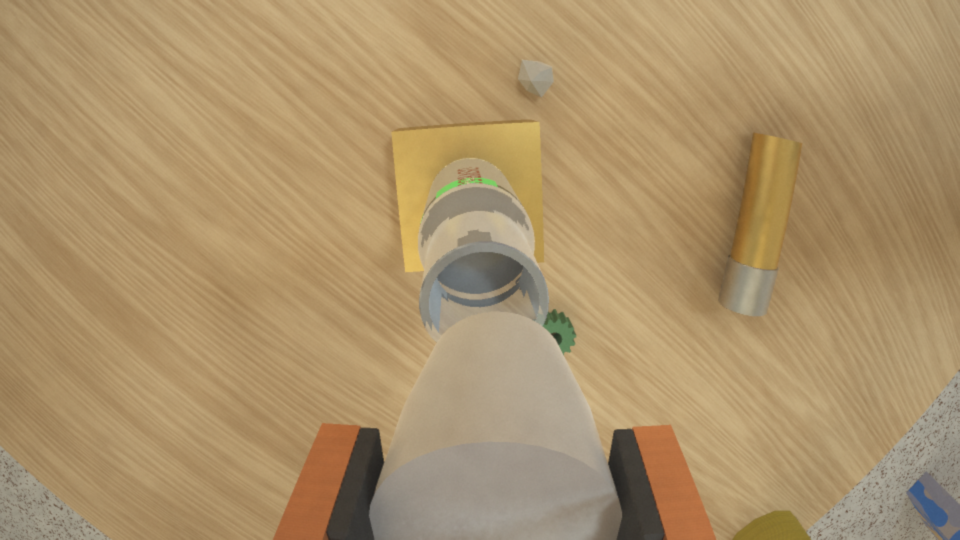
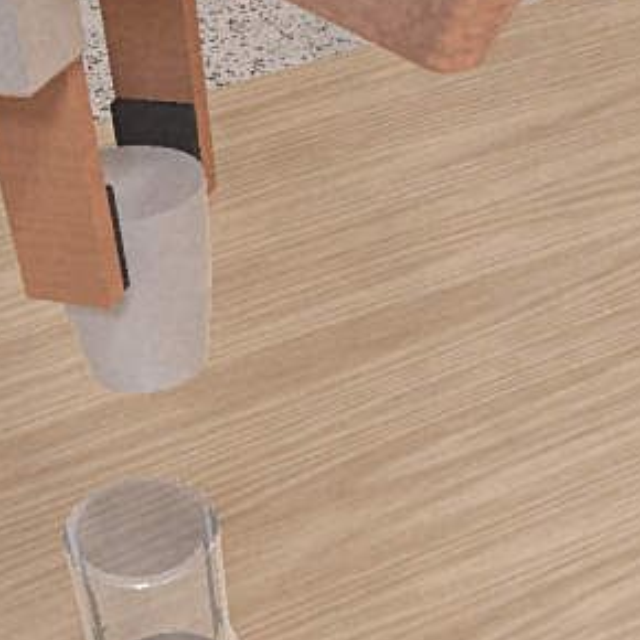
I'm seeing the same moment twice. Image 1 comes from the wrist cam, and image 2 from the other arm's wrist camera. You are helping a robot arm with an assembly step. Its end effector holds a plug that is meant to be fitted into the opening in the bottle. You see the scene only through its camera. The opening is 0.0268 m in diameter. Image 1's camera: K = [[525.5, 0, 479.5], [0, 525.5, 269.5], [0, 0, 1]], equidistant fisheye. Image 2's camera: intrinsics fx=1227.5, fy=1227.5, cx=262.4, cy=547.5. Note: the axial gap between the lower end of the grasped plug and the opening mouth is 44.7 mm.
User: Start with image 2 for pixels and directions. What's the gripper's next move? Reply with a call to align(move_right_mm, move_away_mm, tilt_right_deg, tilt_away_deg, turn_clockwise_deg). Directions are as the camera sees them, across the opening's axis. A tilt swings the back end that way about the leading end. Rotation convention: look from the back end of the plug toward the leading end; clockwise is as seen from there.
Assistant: align(-6.4, 3.5, 1, -6, 0)
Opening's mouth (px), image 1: x=484, y=305
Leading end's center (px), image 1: x=496, y=371
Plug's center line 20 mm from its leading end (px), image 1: x=496, y=457
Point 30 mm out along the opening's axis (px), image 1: x=492, y=365
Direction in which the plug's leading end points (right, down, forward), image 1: [0.03, -0.38, 0.92]
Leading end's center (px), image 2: x=148, y=358
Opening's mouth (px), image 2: x=140, y=527
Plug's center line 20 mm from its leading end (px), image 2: x=130, y=254
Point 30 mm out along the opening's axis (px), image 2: x=121, y=415
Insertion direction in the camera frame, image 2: [0.05, 0.68, 0.73]
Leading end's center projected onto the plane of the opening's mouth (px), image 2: x=174, y=535
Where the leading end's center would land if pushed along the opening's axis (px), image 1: x=483, y=276
